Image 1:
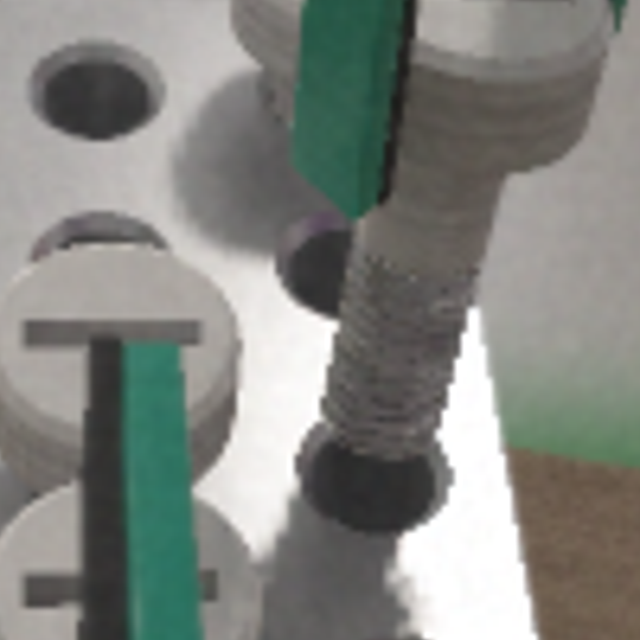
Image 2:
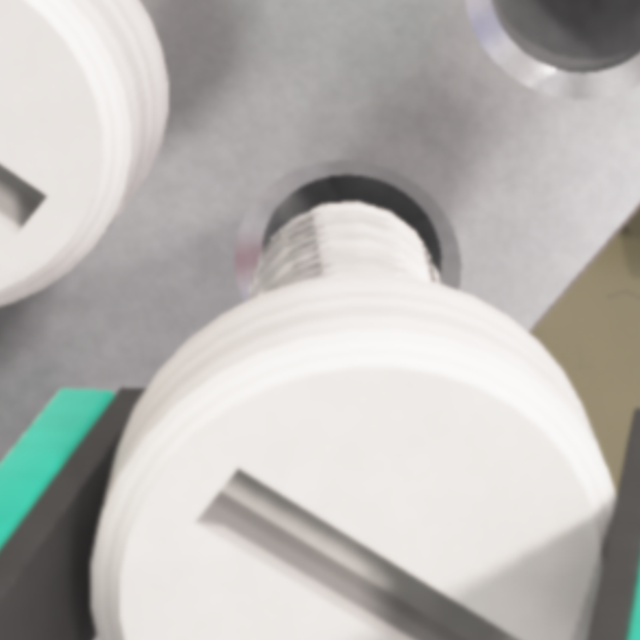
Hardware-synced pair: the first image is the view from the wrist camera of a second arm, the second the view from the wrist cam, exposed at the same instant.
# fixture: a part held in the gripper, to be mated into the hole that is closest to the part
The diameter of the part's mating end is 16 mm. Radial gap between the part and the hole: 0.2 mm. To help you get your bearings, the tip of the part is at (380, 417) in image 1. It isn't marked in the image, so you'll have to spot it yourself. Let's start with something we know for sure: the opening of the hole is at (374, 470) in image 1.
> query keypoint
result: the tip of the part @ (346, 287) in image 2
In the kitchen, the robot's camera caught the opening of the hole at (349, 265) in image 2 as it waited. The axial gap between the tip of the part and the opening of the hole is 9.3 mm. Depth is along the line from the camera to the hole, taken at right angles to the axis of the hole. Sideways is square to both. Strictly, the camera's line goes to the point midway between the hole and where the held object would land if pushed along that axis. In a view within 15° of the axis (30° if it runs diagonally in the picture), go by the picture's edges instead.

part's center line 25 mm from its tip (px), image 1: (414, 266)
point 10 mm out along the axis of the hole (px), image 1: (382, 424)
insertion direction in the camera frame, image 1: [-0.07, 0.68, 0.73]
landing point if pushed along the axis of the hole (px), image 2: (360, 251)
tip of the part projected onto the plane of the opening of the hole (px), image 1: (373, 459)
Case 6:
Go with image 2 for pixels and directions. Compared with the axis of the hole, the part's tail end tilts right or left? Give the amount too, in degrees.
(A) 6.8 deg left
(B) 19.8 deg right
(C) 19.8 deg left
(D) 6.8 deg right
D
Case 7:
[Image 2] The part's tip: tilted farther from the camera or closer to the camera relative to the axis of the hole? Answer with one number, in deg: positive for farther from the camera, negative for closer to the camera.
+8.2
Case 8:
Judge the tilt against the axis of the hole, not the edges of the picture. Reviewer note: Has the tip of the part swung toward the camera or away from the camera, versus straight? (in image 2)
The tip has swung 8.2° away from the camera.
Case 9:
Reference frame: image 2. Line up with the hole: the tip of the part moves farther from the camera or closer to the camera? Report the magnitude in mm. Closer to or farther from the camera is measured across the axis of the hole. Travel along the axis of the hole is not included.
1.6 mm farther
